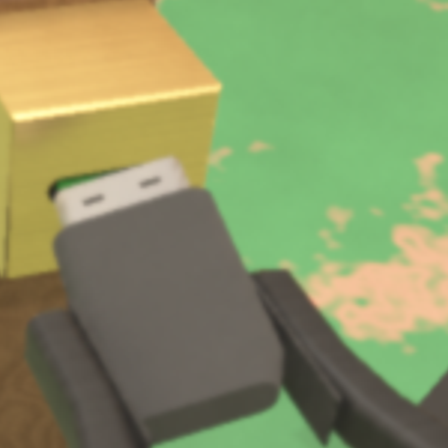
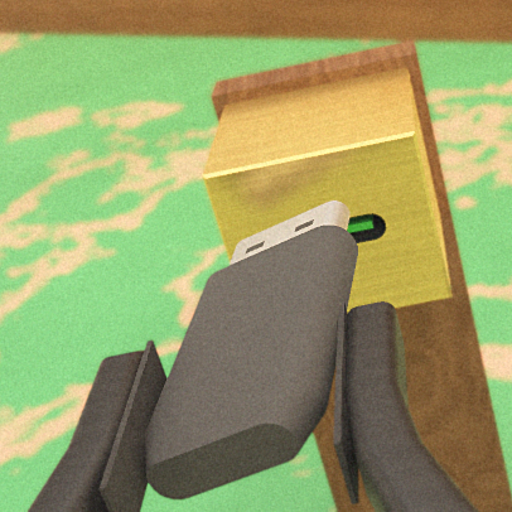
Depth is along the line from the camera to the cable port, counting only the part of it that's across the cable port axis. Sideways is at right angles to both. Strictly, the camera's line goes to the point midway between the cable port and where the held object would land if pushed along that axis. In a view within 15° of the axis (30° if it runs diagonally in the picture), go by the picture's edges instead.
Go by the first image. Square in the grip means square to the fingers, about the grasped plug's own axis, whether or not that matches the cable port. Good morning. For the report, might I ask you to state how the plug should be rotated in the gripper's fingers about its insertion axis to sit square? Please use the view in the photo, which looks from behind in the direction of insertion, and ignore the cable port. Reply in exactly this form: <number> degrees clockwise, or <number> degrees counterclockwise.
17.7 degrees clockwise

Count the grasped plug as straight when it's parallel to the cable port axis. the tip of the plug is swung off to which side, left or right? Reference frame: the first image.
right

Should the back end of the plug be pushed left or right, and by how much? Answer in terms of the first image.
Right, 8.8°

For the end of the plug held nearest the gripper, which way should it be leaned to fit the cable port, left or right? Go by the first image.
right

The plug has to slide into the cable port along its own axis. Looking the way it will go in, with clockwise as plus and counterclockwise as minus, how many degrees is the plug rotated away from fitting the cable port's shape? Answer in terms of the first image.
-17.4°

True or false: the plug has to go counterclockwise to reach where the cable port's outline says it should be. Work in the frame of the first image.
False.

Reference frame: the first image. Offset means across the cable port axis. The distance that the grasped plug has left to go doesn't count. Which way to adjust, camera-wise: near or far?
Far.

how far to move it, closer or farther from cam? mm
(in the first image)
farther, 7.7 mm
